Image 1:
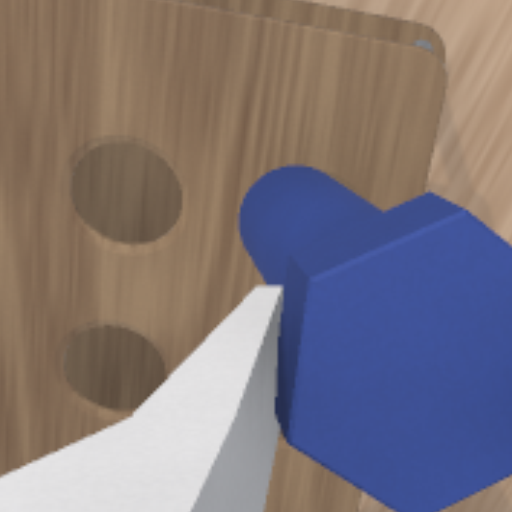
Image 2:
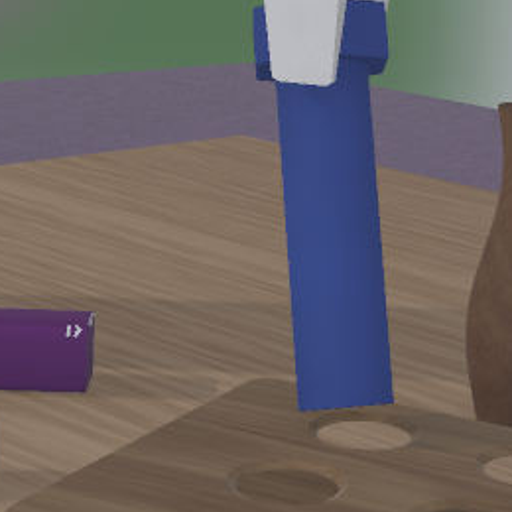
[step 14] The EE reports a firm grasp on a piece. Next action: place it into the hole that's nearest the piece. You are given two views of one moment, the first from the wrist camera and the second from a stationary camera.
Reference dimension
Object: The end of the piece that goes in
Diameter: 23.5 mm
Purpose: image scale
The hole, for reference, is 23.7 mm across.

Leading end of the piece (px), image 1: (295, 221)
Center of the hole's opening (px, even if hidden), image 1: (310, 229)
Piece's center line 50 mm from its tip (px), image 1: (347, 275)
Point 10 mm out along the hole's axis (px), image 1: (305, 248)
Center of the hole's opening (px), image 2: (364, 429)
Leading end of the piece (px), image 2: (346, 407)
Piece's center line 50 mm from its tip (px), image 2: (331, 206)
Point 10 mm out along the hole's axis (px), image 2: (366, 391)
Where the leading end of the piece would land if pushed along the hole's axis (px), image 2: (345, 430)
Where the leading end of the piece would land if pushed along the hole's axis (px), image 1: (298, 210)
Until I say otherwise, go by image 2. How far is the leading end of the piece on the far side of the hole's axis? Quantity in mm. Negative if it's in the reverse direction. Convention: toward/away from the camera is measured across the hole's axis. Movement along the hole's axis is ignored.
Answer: -1
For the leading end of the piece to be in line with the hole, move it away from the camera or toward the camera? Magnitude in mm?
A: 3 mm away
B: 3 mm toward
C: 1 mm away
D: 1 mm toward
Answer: C
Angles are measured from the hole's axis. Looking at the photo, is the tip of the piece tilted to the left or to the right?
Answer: To the right.
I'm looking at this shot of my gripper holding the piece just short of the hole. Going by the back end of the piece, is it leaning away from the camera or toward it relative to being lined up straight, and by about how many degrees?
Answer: Away from the camera, 20°
